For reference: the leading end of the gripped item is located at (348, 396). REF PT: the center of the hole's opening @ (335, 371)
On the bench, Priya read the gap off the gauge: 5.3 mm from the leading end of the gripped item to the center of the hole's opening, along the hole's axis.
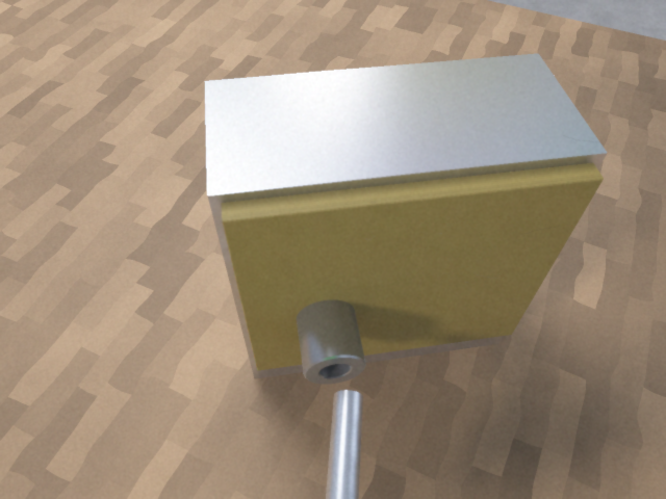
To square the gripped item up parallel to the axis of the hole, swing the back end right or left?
Right
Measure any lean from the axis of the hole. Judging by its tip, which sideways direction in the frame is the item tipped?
Right
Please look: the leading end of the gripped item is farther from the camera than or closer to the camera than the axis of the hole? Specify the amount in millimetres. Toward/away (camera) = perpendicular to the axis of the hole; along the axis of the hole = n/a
Farther, 3 mm
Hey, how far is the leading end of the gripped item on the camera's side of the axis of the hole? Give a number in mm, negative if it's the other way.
-3
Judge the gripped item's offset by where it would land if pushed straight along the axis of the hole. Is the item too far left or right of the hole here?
right
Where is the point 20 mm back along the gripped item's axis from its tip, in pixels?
(342, 487)
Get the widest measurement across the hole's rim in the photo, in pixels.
32 px
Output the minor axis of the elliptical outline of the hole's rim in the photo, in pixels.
13 px
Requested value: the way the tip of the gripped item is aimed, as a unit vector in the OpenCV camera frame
[0.08, -0.78, 0.62]
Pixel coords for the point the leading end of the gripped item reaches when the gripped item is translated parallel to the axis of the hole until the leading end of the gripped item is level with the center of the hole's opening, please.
(344, 375)
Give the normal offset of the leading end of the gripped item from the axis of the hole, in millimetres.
4 mm
